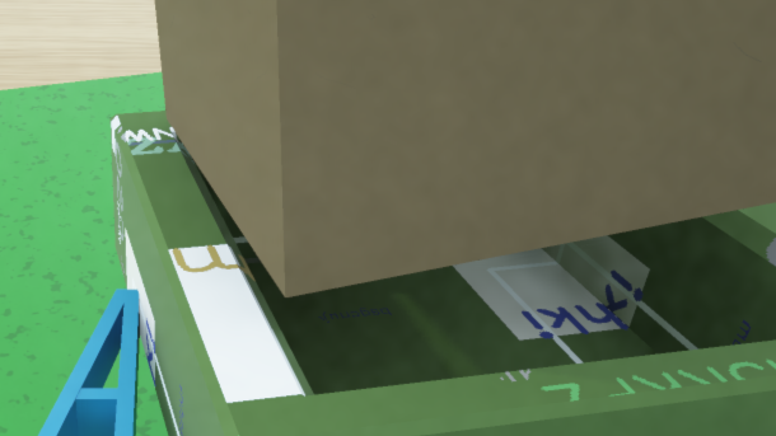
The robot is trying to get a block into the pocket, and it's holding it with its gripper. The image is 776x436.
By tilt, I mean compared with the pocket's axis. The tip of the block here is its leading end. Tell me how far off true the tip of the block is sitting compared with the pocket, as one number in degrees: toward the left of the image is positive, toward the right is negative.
-6°
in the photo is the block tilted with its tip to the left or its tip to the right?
right
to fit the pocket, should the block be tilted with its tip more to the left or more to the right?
left
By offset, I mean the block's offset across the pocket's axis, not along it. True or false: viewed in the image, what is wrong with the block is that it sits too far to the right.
False
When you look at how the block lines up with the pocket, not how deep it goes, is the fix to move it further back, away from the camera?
No
